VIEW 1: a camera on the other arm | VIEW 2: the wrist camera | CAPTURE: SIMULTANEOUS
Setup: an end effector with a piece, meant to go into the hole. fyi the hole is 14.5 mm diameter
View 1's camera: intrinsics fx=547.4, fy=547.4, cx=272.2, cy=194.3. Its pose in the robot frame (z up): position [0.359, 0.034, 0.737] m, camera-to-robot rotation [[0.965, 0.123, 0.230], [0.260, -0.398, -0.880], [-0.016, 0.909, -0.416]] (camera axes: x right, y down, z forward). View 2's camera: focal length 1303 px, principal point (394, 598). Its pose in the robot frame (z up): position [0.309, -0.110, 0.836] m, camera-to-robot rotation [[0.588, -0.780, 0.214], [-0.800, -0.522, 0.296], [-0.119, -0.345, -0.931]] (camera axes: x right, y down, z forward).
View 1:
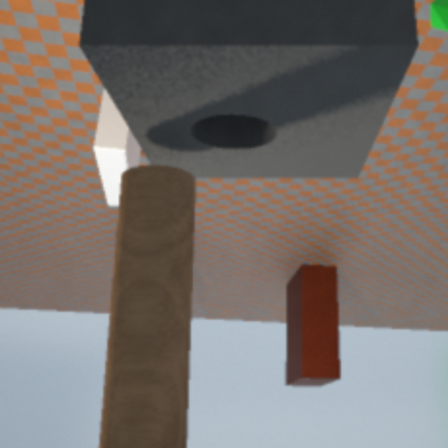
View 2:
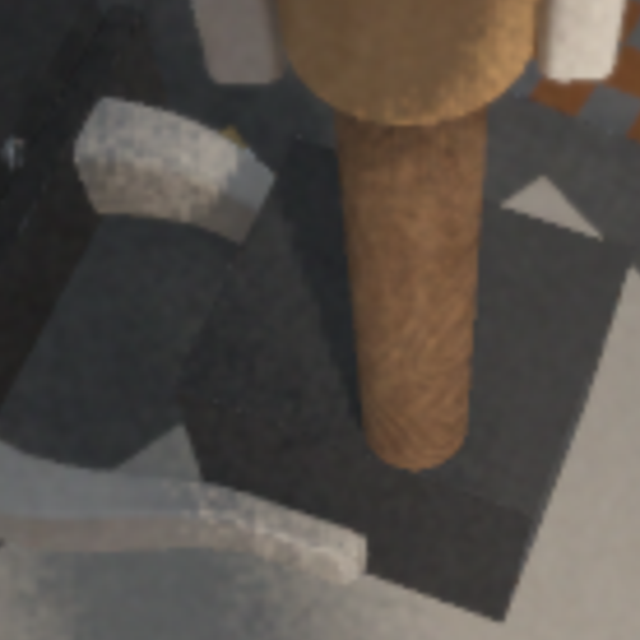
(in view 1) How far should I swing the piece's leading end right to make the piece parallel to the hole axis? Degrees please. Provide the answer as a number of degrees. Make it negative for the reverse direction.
+1
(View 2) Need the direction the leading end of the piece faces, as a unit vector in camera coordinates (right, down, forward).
[0.02, 0.34, 0.94]
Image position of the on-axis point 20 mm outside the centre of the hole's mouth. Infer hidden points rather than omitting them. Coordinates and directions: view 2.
(413, 256)
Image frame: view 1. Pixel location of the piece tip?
(158, 178)
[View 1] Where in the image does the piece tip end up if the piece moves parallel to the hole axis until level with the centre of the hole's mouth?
(161, 145)
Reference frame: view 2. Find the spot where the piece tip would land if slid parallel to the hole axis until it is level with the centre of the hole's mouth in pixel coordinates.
(413, 444)
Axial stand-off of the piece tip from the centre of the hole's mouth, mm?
6.2 mm
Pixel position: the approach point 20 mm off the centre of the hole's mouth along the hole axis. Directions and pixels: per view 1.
(231, 251)
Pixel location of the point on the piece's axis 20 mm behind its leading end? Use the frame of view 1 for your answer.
(152, 294)
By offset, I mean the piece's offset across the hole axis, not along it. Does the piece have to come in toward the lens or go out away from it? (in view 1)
in
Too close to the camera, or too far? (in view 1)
Too far.
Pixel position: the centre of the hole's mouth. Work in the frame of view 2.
(410, 343)
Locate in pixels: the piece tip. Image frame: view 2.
(414, 422)
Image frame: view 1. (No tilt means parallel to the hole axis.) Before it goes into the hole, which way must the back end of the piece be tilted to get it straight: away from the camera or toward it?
The back end must be tilted 2° away from the camera.
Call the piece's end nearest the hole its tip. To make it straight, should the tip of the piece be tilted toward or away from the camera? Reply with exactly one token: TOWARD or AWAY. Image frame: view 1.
TOWARD
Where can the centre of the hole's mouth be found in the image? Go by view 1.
(234, 133)
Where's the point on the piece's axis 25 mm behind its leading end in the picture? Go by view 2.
(413, 309)
